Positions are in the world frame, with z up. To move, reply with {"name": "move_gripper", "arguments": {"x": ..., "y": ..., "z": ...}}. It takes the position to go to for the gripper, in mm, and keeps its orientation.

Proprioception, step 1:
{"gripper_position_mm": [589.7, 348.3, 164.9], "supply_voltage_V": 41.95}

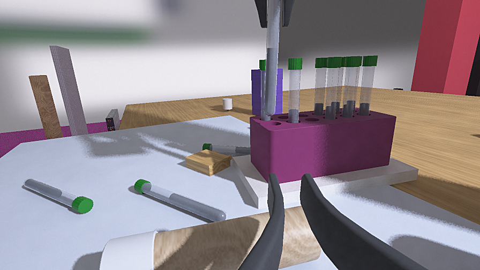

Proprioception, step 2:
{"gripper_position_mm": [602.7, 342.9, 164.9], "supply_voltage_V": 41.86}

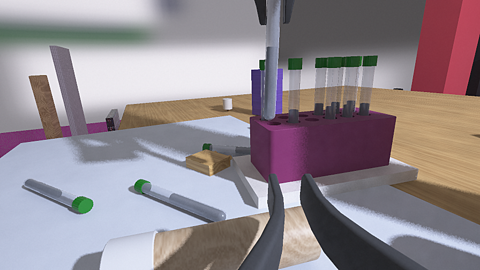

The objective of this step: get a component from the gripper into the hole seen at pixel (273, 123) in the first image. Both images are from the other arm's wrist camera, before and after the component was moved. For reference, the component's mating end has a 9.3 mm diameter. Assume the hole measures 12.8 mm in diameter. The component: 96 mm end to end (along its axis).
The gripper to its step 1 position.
{"name": "move_gripper", "arguments": {"x": 589.7, "y": 348.3, "z": 164.9}}
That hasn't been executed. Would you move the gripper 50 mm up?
{"name": "move_gripper", "arguments": {"x": 602.7, "y": 342.9, "z": 214.9}}
